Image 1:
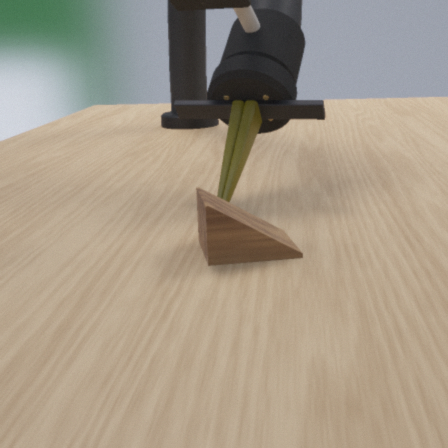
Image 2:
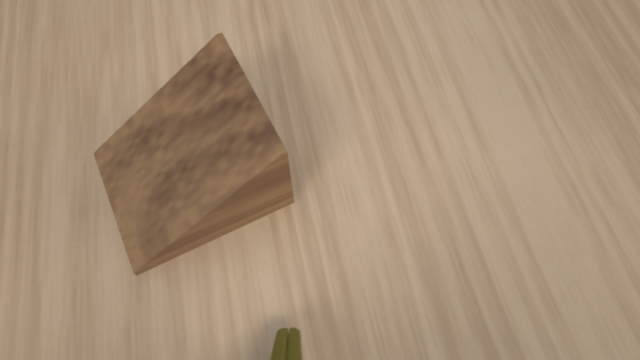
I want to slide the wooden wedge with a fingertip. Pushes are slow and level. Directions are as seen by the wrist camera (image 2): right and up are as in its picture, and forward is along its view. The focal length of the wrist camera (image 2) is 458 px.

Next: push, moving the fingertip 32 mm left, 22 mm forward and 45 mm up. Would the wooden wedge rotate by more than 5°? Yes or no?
Yes
